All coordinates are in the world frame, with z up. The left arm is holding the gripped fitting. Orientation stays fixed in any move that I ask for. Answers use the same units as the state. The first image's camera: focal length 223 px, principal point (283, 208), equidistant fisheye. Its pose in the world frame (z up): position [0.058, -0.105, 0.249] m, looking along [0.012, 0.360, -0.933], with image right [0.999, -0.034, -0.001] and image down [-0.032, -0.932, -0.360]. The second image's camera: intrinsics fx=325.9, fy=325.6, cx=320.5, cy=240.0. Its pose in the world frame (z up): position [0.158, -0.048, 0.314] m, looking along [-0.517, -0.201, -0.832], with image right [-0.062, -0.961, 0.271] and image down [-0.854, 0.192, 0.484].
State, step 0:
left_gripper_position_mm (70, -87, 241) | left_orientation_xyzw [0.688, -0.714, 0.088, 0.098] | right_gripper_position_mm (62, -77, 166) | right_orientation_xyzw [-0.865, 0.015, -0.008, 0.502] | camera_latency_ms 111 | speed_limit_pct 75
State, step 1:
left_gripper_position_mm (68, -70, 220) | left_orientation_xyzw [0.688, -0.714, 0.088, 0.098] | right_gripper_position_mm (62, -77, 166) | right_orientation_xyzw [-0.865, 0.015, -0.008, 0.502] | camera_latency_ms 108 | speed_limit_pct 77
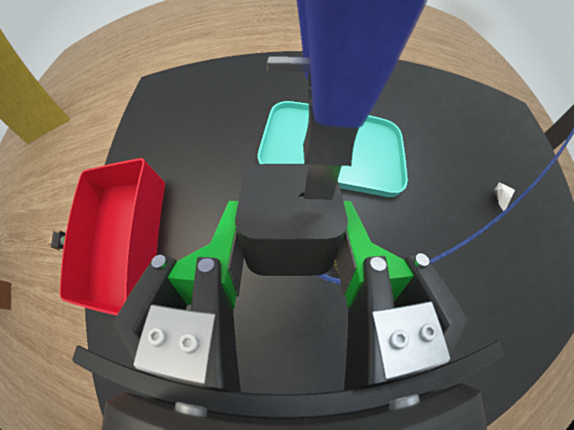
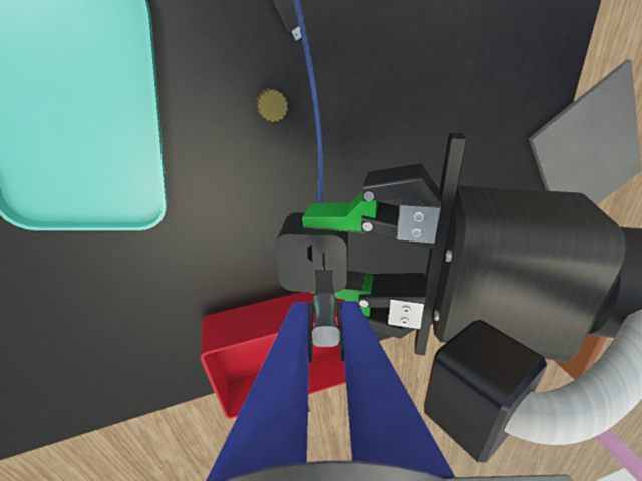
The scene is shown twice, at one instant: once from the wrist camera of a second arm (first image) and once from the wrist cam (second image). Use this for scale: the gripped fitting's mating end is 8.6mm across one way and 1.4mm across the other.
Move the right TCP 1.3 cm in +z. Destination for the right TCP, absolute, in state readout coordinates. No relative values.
(62, -77, 179)
